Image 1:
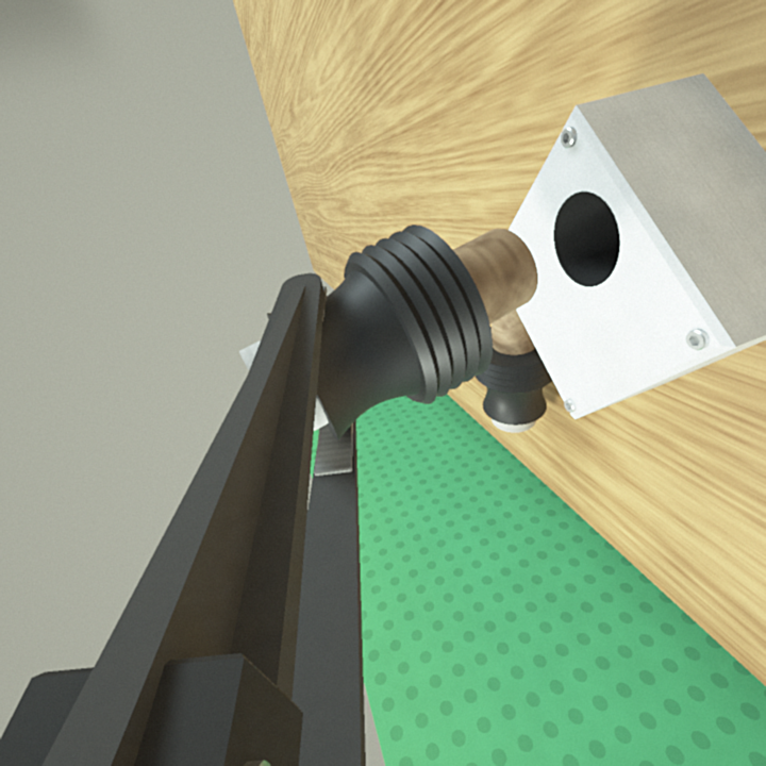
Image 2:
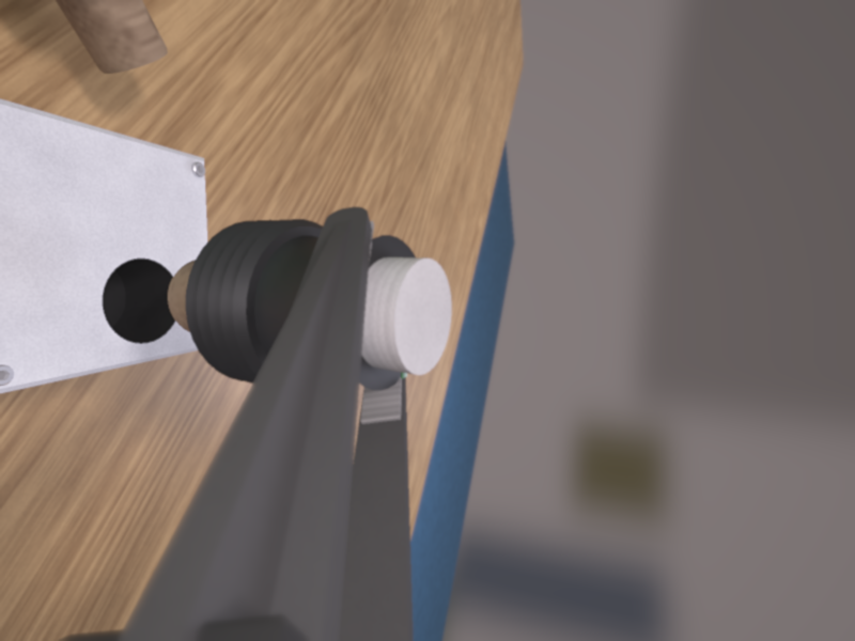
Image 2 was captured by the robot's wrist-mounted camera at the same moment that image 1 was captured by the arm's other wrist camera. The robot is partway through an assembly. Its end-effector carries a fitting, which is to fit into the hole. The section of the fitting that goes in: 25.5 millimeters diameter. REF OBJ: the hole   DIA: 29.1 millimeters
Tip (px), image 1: [510, 266]
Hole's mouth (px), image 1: [583, 241]
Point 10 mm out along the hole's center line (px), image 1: [556, 249]
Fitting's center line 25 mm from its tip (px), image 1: [445, 301]
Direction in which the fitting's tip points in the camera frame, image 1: [0.85, -0.48, 0.21]
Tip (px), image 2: [203, 297]
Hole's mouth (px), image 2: [144, 301]
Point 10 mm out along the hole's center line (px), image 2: [166, 302]
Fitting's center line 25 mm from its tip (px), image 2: [256, 301]
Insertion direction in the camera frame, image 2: [-0.95, -0.07, 0.30]
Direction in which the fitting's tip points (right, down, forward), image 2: [-0.88, -0.09, 0.46]
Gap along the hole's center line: 25.3 mm
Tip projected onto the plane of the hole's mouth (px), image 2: [145, 293]
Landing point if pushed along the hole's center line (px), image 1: [578, 245]
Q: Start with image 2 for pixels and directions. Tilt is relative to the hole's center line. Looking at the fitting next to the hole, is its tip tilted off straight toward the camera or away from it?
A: Its tip is tilted off away from the camera.
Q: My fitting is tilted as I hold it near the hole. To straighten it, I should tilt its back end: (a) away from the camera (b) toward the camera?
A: a
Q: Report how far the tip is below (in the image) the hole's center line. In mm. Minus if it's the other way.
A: -2.7
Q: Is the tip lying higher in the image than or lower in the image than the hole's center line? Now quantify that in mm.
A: 2.7 mm higher
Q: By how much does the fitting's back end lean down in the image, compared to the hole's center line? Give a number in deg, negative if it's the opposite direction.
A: 1.1
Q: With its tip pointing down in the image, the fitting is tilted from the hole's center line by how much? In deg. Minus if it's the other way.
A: -1.1
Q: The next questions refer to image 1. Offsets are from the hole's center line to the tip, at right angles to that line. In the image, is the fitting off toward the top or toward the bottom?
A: Bottom
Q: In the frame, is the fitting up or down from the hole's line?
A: It's down from the line in the frame.
